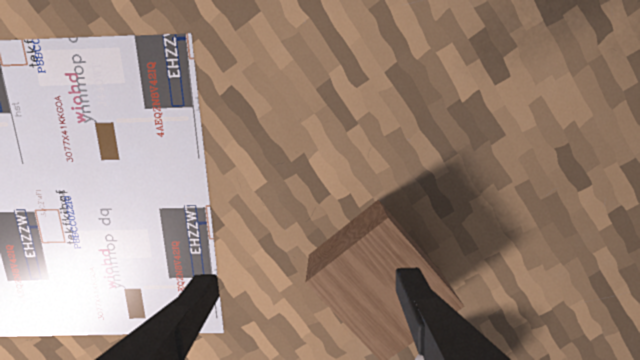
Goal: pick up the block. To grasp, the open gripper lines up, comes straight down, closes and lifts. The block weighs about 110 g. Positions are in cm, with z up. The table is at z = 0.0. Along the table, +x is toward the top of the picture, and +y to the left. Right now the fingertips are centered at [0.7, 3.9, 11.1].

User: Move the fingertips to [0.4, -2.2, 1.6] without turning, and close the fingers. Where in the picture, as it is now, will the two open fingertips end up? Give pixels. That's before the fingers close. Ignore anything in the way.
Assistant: [362, 211] and [463, 207]

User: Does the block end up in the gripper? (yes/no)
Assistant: no

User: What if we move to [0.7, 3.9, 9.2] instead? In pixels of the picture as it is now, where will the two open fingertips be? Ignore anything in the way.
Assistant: [233, 261] and [385, 255]

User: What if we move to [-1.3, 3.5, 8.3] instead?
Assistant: [252, 291] and [391, 286]
